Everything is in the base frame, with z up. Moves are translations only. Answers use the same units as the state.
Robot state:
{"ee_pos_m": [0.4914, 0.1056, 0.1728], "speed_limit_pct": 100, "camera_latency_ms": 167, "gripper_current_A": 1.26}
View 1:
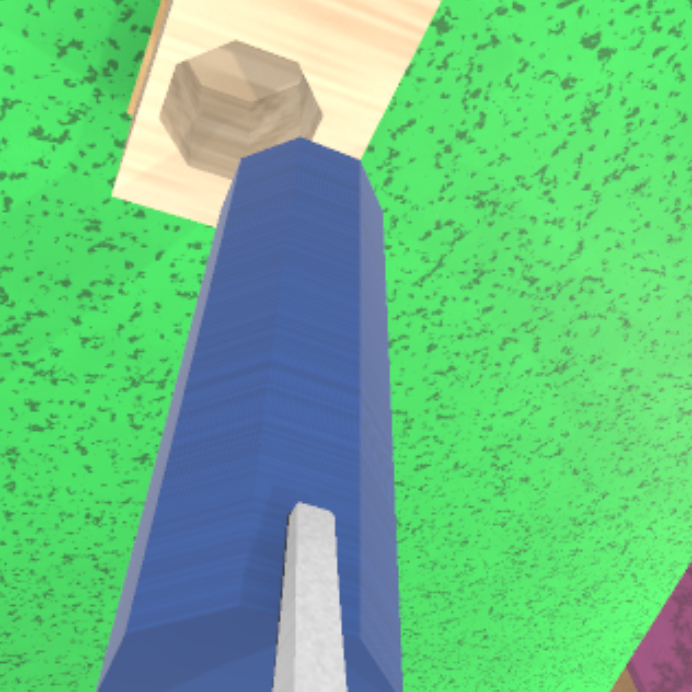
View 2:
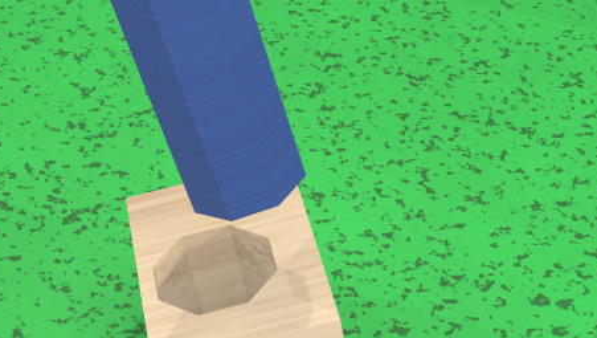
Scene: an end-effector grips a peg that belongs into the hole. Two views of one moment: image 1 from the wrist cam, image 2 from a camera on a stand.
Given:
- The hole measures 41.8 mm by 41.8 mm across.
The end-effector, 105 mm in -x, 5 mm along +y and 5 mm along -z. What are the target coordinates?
[0.3864, 0.1106, 0.1678]
